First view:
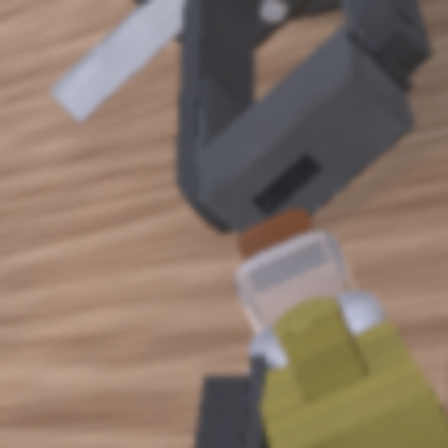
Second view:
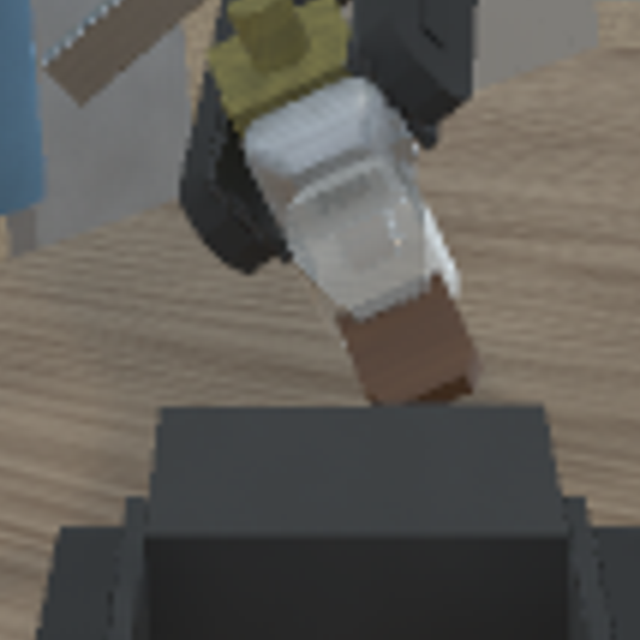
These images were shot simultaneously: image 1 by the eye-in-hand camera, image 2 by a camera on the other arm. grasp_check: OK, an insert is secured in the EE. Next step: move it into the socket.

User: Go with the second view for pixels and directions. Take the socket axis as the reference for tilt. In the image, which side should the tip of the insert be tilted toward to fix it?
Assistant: Left
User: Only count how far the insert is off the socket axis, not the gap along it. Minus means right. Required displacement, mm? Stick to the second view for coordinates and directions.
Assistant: 2.4 mm
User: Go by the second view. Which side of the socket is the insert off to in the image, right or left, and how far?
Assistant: Right, 2.4 mm
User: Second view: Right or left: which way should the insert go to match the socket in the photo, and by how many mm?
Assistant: Left, 2.4 mm
